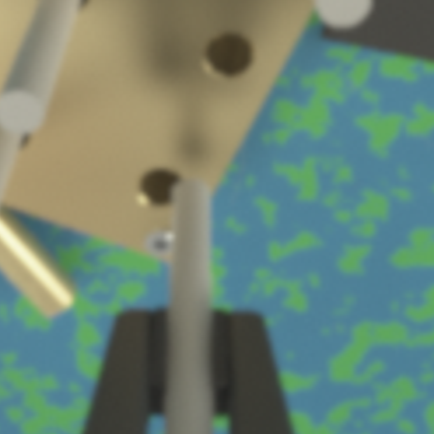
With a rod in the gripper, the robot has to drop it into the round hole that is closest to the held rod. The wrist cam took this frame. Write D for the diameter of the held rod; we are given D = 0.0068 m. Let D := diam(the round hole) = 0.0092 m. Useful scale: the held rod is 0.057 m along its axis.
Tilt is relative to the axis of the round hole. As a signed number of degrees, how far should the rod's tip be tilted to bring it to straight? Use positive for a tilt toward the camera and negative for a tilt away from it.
-2°
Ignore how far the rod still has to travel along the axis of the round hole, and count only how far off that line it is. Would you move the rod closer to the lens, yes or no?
No
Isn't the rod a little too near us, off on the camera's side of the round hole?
Yes
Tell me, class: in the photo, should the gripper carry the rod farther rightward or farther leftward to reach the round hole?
It should carry it farther leftward.
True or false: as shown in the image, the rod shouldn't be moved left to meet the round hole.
False
